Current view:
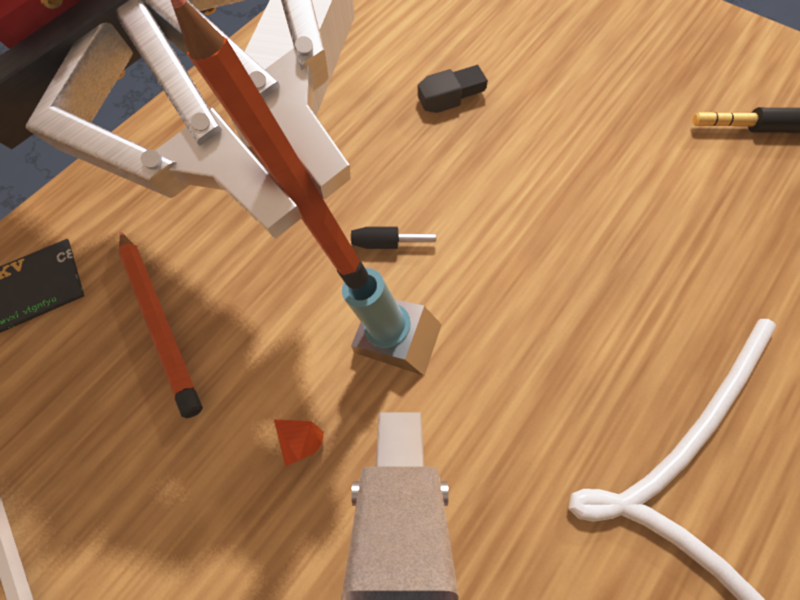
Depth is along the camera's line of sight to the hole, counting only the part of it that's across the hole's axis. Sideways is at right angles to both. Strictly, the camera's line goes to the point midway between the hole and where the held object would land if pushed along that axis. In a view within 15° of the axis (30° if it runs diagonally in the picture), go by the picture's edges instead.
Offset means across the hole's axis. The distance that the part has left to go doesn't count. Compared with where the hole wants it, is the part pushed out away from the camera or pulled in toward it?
Pulled in
